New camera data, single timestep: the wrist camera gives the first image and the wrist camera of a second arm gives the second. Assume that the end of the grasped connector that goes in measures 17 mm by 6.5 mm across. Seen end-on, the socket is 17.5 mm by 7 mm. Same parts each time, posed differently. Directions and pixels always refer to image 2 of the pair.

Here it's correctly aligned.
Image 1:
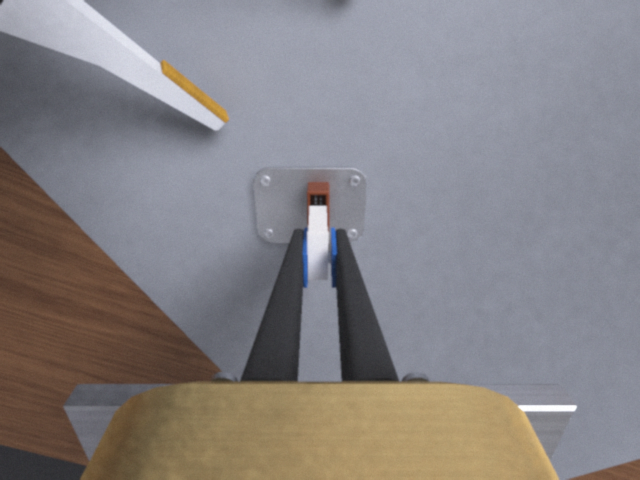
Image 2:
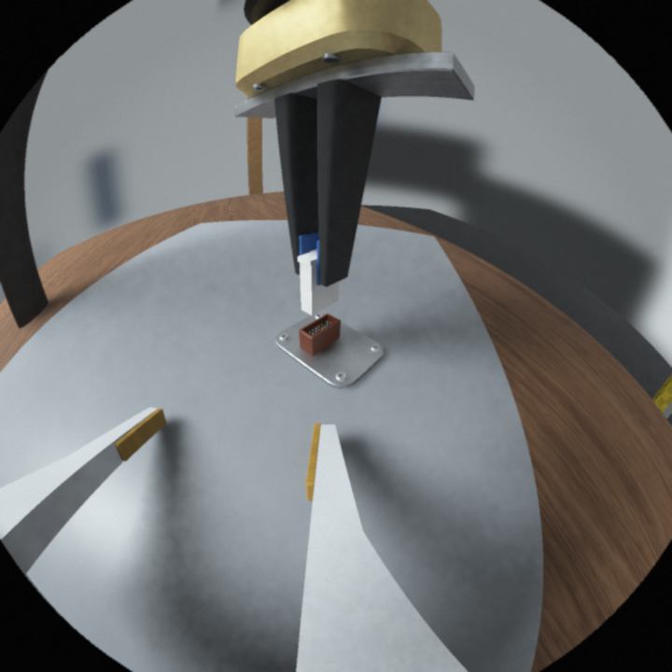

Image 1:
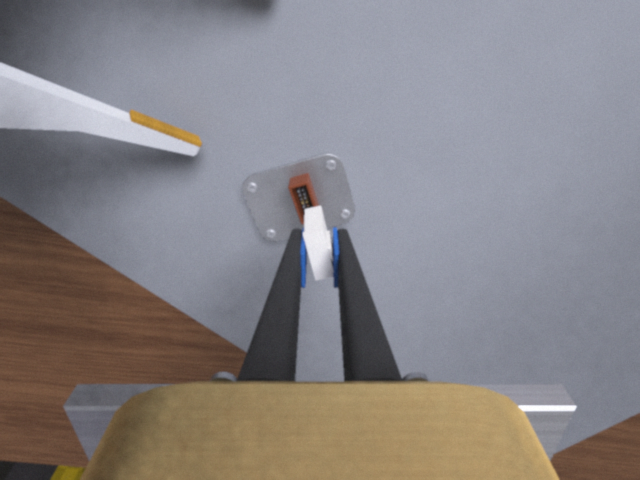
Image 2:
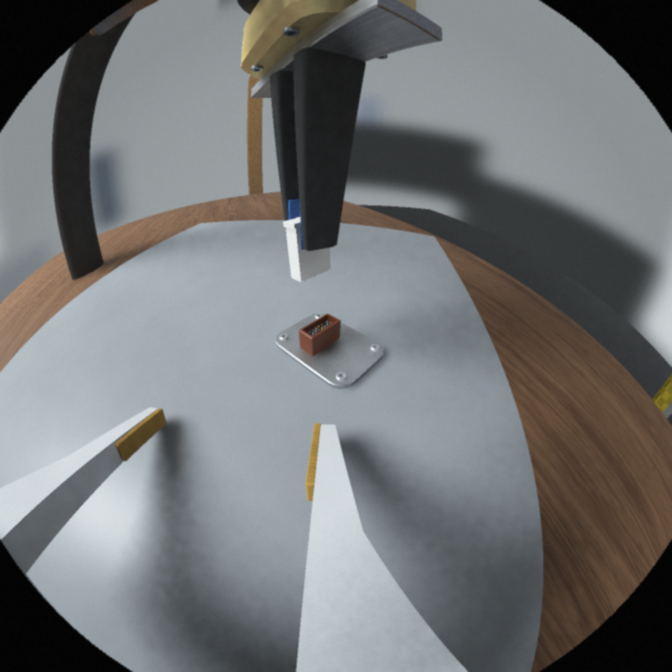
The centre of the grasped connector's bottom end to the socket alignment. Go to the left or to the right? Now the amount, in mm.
right, 3.9 mm

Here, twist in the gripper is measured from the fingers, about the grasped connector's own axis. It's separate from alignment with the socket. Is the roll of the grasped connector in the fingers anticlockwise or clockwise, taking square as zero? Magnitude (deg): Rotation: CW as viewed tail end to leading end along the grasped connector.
anticlockwise, 13°

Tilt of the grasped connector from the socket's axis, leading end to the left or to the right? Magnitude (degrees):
right, 4°

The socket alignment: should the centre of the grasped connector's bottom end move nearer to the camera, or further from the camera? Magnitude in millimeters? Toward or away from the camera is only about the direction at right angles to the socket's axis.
nearer, 4.8 mm

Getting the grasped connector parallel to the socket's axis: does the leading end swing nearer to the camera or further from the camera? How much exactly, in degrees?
0°

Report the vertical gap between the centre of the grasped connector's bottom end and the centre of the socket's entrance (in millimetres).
24.2 mm

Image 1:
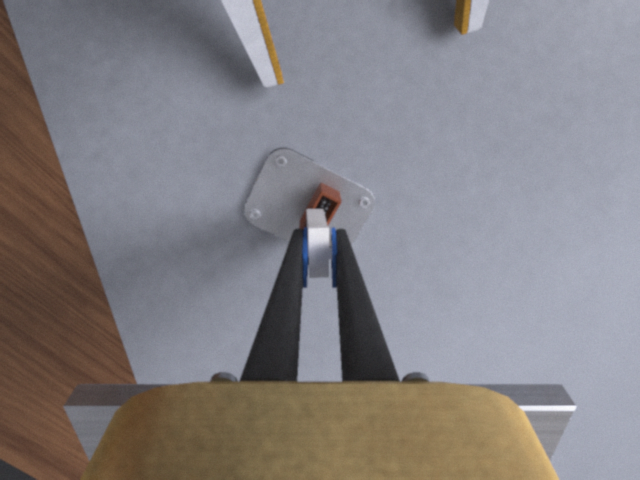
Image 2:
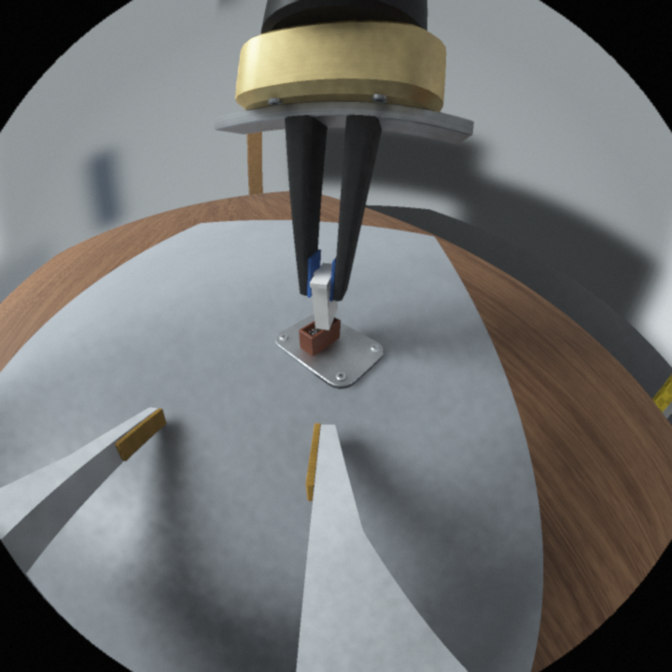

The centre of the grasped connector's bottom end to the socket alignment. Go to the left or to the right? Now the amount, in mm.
left, 3.2 mm

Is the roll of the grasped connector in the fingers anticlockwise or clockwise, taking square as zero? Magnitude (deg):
0°

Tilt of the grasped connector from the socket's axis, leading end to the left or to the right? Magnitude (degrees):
right, 4°

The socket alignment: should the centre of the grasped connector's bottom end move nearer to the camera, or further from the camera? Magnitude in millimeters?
nearer, 4.0 mm

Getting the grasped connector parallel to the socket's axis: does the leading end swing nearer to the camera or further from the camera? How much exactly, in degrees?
nearer, 4°

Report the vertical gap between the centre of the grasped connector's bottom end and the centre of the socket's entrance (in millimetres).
1.0 mm

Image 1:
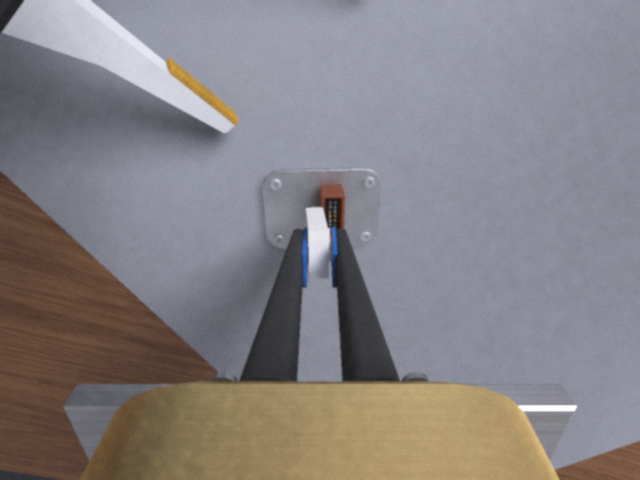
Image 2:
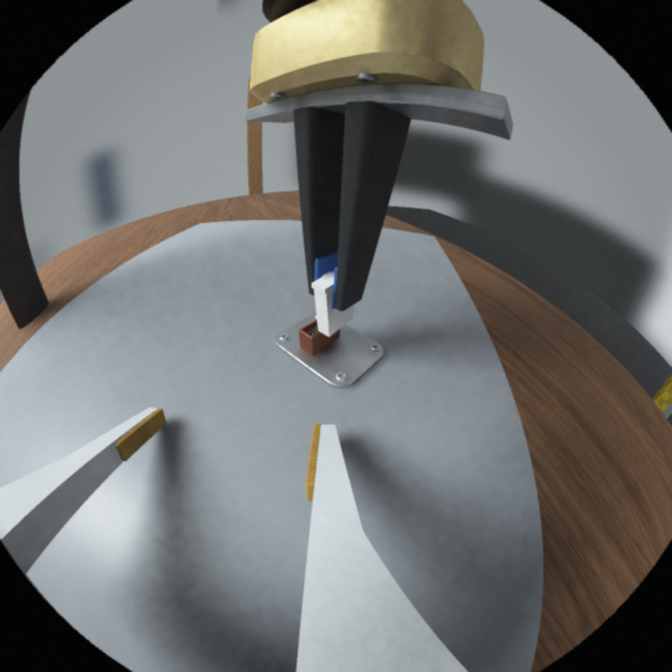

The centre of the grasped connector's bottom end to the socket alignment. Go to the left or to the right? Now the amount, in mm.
left, 7.5 mm

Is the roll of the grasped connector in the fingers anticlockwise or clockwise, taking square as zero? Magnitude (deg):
0°

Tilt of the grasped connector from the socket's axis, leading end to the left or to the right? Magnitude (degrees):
right, 4°

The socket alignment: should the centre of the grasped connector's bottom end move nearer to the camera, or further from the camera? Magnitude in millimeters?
further, 3.1 mm

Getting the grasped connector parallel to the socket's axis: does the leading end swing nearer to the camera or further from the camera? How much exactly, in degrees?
nearer, 4°

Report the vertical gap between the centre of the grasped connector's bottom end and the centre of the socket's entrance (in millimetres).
2.6 mm

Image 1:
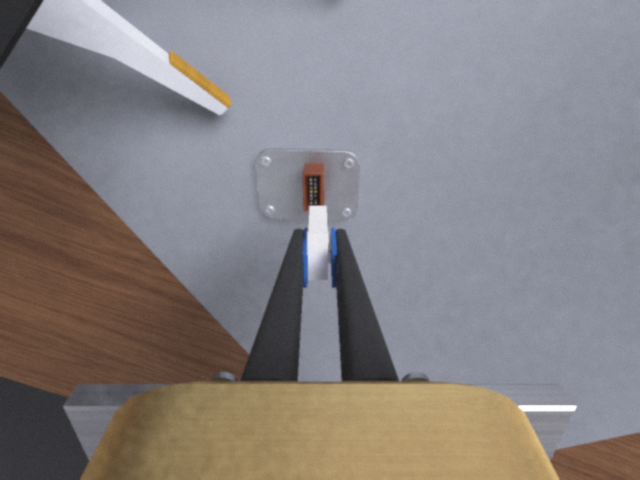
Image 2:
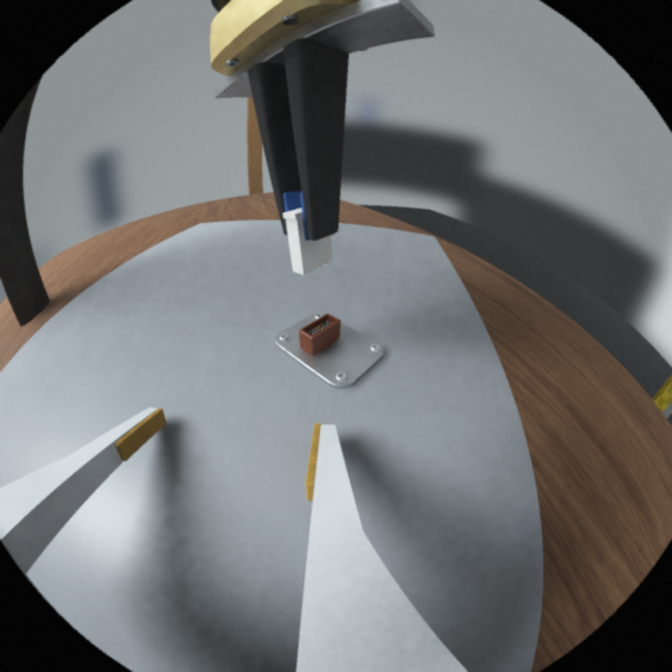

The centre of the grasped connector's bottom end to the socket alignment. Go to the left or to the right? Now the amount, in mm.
right, 3.1 mm

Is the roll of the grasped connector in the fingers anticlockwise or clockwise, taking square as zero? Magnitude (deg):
0°

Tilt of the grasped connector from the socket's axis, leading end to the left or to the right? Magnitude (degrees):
right, 5°

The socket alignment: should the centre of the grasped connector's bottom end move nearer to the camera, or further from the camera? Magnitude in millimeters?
nearer, 3.1 mm

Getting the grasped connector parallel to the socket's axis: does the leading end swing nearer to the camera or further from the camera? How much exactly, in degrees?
0°

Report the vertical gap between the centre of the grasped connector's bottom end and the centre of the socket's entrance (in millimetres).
28.4 mm

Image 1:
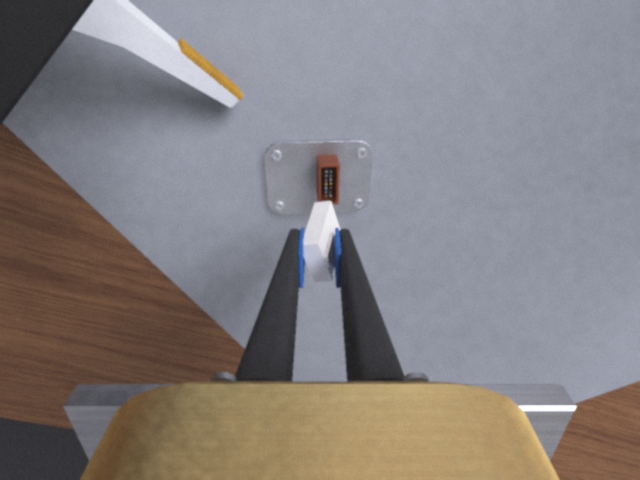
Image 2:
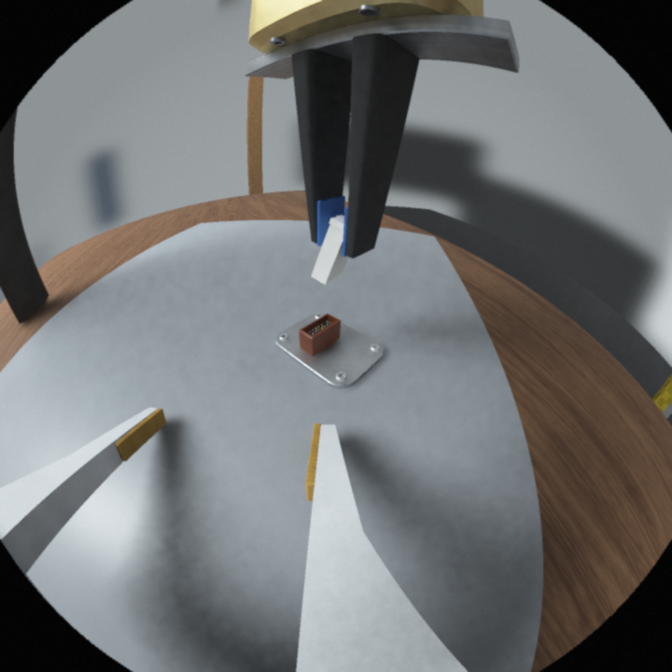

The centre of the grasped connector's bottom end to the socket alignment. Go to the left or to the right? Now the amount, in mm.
left, 2.8 mm

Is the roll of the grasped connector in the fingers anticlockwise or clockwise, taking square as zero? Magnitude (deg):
anticlockwise, 16°

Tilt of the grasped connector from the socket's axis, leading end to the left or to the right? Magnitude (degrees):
left, 18°

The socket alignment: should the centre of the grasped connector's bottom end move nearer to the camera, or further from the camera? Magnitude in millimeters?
further, 0.8 mm

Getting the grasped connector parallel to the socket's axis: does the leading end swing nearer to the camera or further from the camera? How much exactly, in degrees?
nearer, 4°

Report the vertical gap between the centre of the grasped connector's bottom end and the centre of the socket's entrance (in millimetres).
26.3 mm
